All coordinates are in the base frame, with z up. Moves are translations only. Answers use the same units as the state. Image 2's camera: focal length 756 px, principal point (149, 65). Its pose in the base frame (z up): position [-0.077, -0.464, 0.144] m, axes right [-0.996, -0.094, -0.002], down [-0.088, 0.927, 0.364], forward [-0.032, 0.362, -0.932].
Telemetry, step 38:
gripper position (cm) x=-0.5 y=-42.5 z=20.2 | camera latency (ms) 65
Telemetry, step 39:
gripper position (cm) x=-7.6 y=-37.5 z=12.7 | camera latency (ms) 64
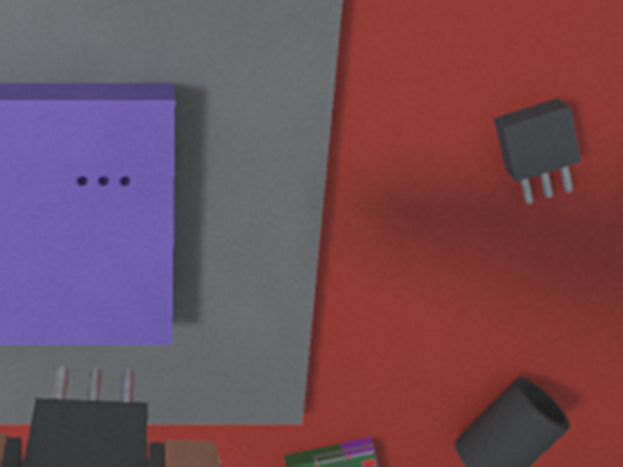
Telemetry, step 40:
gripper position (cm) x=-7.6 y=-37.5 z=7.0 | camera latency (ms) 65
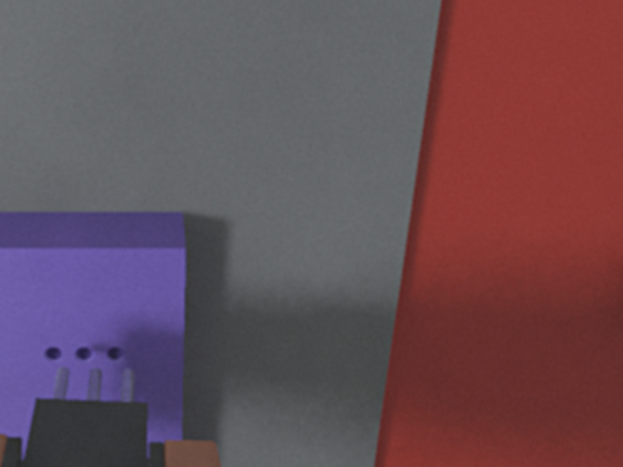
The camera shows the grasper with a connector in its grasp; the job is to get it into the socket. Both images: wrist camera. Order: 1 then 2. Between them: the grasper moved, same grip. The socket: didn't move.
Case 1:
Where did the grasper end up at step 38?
x=-0.5 y=-42.5 z=20.2
